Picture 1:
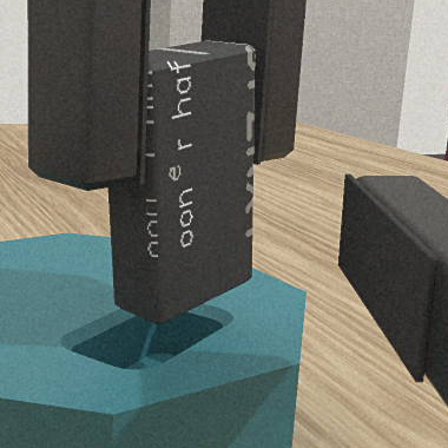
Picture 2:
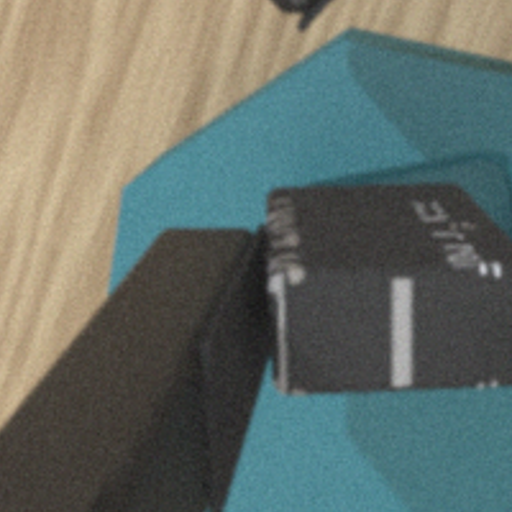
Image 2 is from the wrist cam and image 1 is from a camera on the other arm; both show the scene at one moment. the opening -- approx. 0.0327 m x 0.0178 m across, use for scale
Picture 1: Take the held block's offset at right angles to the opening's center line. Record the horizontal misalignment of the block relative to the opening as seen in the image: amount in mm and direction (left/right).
6.5 mm right
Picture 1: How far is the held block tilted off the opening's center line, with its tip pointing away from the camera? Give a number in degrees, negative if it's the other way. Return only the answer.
6
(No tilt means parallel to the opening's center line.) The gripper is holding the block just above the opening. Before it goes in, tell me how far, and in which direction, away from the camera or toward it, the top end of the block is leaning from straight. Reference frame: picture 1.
6 degrees, toward the camera
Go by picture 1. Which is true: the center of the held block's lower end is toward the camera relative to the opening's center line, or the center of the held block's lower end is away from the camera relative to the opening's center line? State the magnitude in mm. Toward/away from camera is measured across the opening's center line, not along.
Away, 2.6 mm
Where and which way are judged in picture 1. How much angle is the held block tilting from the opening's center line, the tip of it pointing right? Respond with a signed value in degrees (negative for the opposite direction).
4
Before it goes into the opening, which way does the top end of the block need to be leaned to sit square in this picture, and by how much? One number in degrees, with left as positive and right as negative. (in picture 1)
-4°
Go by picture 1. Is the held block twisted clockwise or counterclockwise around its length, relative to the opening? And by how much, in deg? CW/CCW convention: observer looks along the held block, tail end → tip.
Clockwise, 11°
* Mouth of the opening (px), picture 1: x=150, y=328
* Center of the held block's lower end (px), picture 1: x=185, y=293
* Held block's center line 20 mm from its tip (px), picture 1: x=183, y=198
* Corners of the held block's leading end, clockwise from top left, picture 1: x=116, y=306, x=207, y=265, x=249, y=280, x=158, y=325
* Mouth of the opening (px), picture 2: x=410, y=237
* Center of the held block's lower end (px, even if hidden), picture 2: x=366, y=229
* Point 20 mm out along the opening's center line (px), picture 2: x=412, y=275
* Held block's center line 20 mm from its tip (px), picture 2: x=381, y=265
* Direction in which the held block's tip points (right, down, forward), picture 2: [-0.12, -0.28, 0.95]
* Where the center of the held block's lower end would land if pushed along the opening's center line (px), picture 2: x=367, y=218
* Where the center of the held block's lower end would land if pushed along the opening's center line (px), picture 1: x=183, y=324
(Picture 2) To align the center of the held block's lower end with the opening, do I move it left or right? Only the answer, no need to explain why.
Right
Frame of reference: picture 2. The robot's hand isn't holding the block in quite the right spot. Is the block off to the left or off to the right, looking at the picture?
It's off to the left.
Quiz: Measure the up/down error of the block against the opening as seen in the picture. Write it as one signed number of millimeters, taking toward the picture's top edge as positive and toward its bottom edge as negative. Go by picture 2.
+2.9 mm
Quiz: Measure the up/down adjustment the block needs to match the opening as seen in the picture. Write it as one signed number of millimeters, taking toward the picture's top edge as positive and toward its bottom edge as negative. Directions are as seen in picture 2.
-2.9 mm
